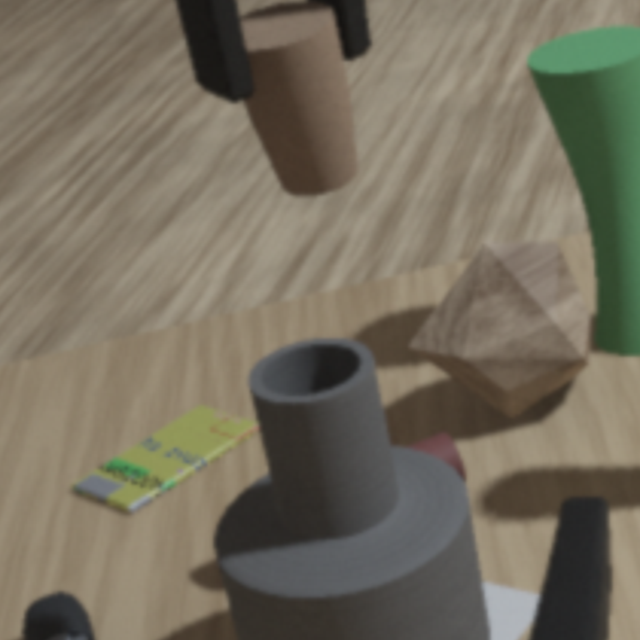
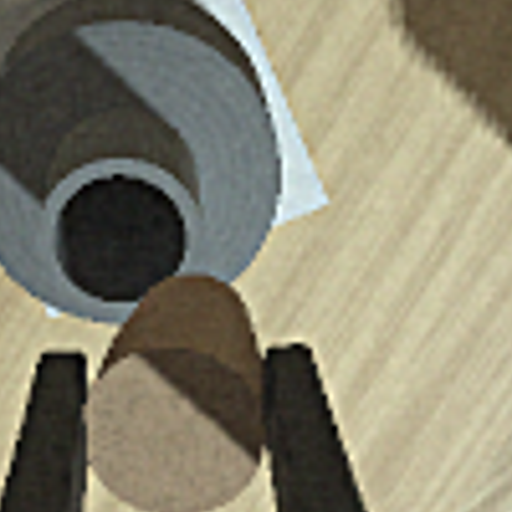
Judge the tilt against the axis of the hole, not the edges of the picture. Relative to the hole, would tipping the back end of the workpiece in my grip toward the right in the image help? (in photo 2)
Yes

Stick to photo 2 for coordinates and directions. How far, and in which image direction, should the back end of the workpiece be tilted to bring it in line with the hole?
5° to the right

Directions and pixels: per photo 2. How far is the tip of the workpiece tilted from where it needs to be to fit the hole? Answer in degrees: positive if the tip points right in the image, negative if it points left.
+5°

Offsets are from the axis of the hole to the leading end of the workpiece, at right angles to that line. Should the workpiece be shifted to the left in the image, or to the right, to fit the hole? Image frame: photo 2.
It should be shifted to the left.
